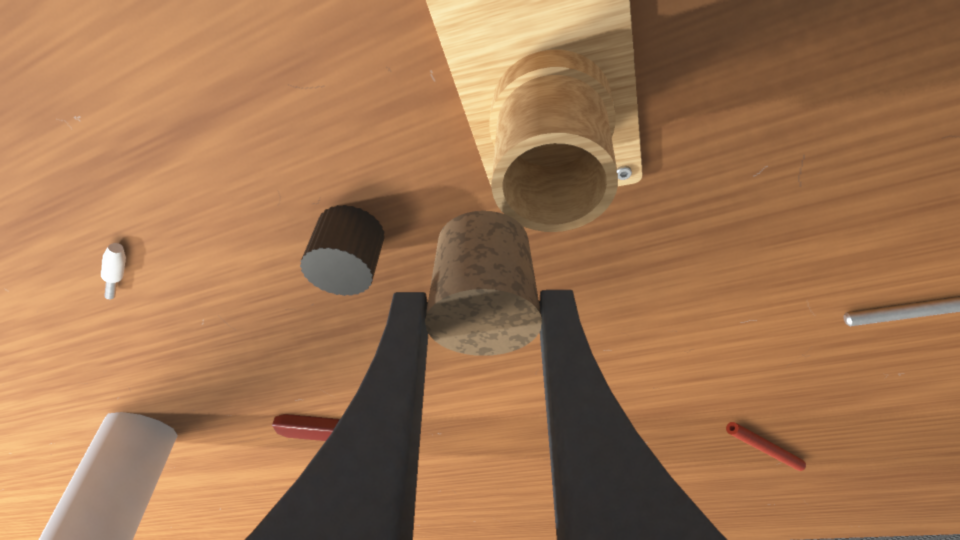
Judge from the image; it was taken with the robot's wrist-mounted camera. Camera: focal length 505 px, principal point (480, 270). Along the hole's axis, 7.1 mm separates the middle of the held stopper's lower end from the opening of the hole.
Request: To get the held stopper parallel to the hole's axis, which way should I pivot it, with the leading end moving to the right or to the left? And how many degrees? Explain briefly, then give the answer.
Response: Leading end at (483, 243)
20 mm back along its center line: (483, 309)
If it were straight, that would be at (477, 308)
The difference has a component of 6.1 px to the right
At about 4.54 px/mm, that's 6.1 / 4.54 = 1.3 mm
Its rear end leans asin(1.3 / 20) = 4° that way, so its leading end points to the left
=> right, 4°
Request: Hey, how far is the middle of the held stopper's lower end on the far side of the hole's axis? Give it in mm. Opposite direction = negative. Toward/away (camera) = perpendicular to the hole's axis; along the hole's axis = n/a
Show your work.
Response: Leading end at (483, 243), hole at (553, 187)
Gap along the axis ≈ 7.1 mm
Pushed straight in, it lands at (485, 224)
Its miss has a component of 38.6 px further from the camera
Scale that way ≈ 3.1 px/mm
Offset = 38.6 / 3.1 = 12.5 mm
=> 12.5
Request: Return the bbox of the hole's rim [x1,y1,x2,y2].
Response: [502, 143, 606, 224]
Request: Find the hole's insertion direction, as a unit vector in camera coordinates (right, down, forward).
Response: [0.07, -0.75, 0.66]
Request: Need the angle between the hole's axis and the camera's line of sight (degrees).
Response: 39°
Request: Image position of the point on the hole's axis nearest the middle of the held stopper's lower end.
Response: (554, 207)
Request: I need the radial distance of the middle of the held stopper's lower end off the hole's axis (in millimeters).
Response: 20.6 mm
